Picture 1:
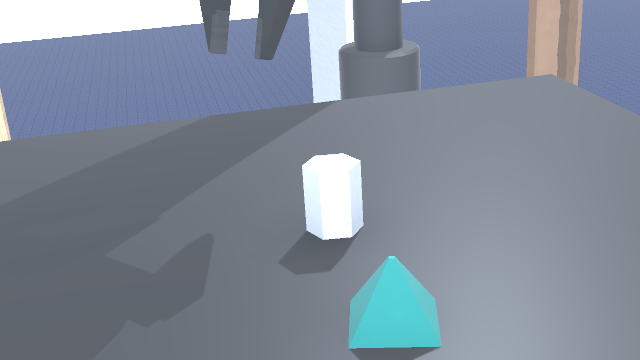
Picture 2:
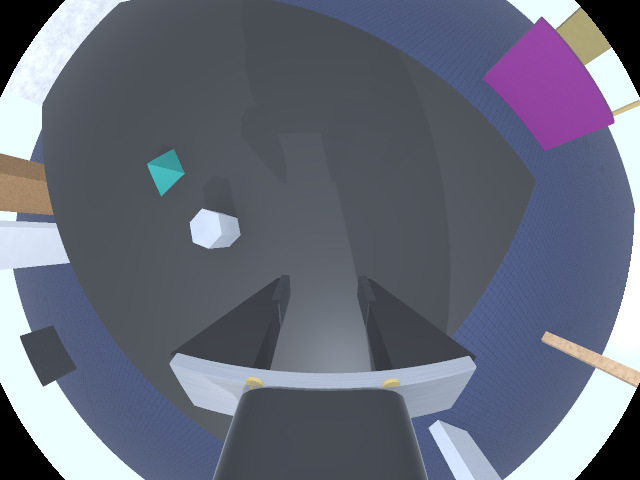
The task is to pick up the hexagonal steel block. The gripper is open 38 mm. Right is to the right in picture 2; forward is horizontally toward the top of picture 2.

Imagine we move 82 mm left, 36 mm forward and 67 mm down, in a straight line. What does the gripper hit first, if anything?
The hexagonal steel block
